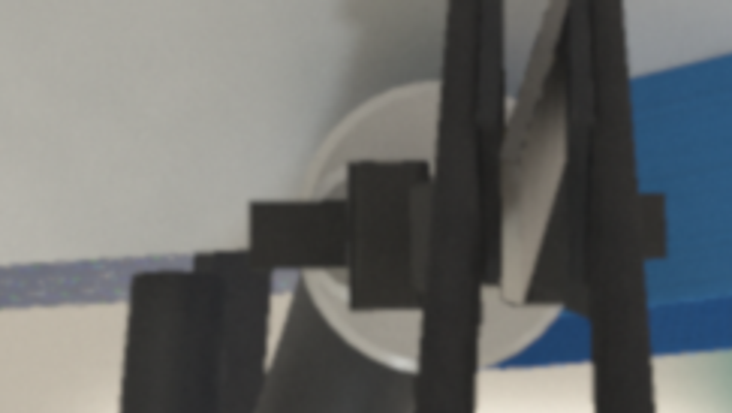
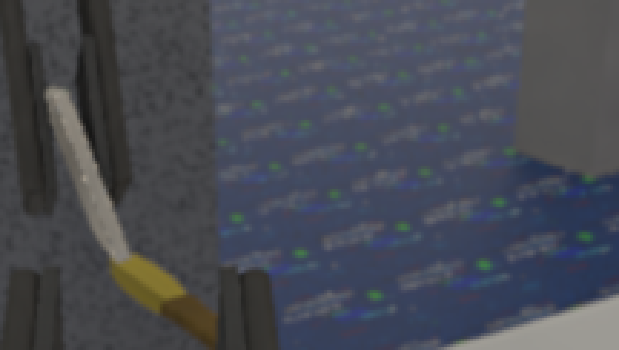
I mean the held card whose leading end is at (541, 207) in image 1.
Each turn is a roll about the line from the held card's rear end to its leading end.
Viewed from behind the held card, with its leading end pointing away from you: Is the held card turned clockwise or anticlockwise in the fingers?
Clockwise
